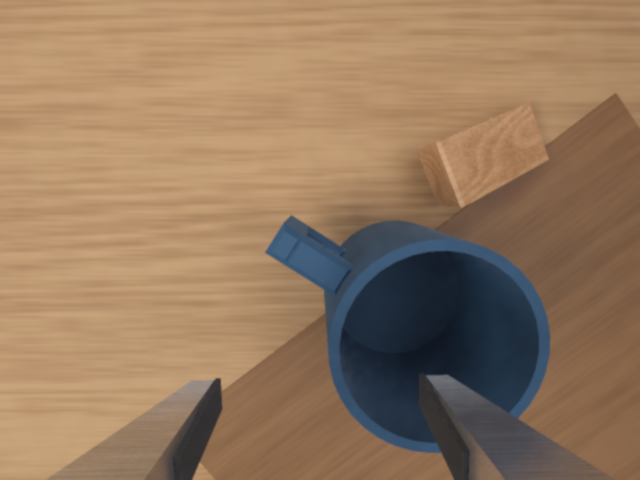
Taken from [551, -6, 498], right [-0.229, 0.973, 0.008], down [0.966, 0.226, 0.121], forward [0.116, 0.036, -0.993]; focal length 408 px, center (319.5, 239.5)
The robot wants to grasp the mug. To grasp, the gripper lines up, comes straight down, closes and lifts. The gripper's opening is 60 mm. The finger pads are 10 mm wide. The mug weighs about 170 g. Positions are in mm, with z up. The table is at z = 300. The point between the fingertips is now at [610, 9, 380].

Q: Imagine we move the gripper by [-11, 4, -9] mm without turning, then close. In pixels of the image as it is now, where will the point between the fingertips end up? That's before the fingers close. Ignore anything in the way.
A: [340, 349]

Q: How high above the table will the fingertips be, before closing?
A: 71 mm

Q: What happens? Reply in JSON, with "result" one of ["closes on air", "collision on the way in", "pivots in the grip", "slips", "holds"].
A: {"result": "holds"}

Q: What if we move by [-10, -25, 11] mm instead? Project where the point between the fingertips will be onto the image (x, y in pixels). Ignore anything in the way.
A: [239, 358]

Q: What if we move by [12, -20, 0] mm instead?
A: [247, 412]

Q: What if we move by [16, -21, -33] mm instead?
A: [258, 375]

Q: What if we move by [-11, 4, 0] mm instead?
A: [340, 360]
